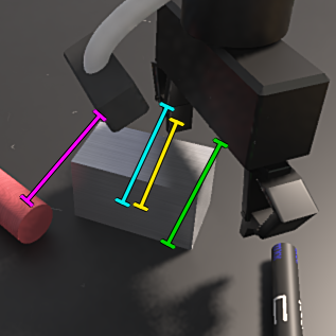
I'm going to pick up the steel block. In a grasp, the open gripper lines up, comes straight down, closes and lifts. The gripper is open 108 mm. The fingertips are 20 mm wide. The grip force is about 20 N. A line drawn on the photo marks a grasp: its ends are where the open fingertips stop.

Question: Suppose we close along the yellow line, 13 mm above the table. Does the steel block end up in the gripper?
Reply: No.
